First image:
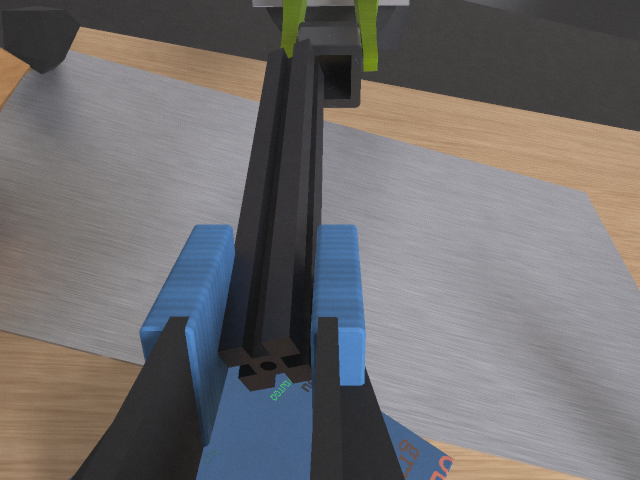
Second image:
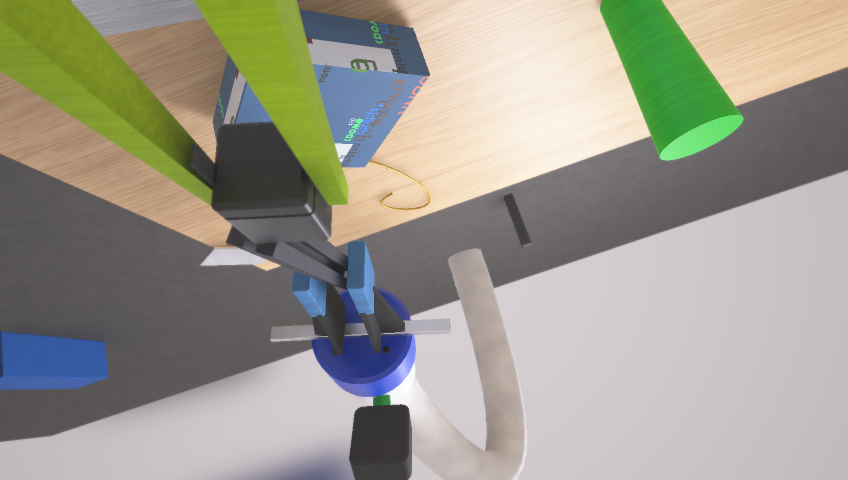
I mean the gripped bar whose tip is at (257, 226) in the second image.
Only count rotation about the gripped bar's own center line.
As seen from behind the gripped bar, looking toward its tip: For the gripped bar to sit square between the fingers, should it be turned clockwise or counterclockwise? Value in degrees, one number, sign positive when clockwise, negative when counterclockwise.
20
